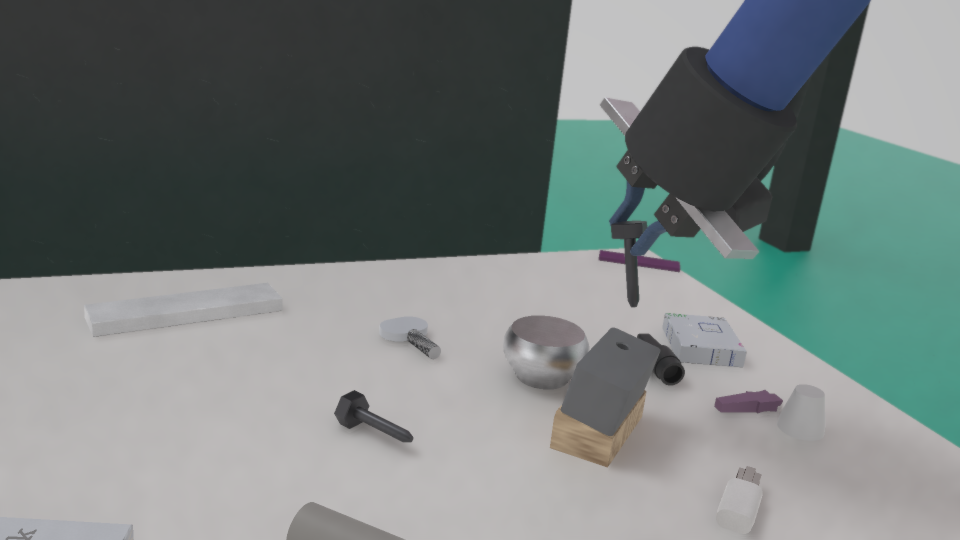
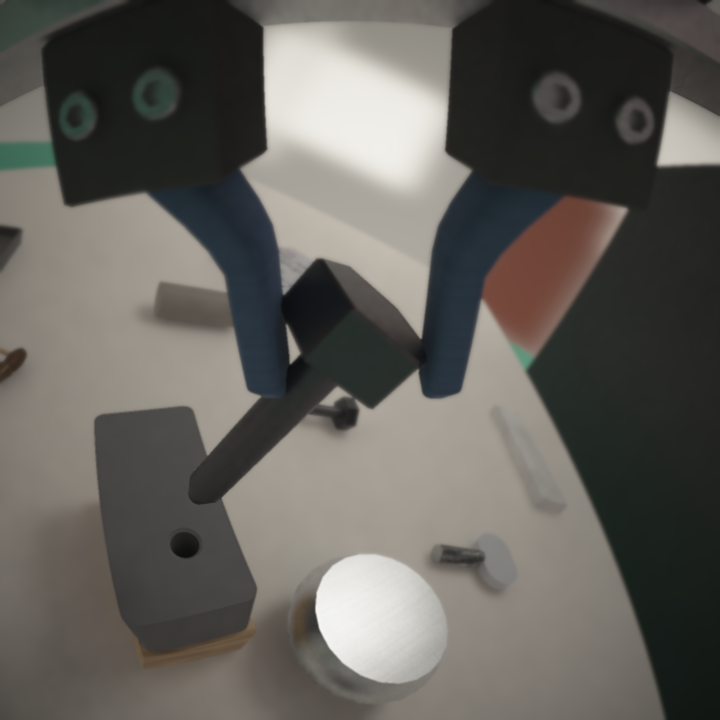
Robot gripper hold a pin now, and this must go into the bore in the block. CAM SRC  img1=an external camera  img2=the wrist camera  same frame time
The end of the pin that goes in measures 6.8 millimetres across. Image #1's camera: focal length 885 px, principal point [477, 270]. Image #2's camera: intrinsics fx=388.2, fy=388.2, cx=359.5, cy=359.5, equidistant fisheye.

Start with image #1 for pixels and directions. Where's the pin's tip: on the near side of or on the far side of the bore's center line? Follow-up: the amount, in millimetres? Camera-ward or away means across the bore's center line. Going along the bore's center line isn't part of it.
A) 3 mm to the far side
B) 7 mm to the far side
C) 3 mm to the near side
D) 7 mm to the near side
A

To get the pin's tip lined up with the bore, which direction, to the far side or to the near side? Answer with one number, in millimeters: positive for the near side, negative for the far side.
3

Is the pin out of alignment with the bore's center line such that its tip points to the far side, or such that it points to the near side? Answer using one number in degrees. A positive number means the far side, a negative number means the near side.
-12

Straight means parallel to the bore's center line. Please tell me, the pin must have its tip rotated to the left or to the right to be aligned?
To the left.

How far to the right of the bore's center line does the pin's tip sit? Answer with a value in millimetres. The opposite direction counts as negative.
-2

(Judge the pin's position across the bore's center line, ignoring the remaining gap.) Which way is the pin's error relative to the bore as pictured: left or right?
Left

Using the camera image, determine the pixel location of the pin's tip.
[633, 306]

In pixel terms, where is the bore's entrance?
[623, 345]

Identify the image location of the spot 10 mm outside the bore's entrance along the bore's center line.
[628, 331]

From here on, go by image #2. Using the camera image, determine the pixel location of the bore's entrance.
[184, 543]

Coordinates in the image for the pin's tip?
[196, 496]

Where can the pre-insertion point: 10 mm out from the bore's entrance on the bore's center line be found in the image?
[182, 523]

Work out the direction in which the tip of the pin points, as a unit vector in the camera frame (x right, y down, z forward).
[-0.68, 0.66, 0.31]

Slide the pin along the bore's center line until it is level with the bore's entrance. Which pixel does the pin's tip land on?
[198, 551]

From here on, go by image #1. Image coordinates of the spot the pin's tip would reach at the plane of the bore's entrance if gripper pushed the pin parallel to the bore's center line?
[620, 342]

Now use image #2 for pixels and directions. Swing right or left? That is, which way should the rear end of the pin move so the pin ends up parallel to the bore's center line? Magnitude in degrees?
Left, 26°

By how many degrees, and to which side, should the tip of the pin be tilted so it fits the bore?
26° to the right
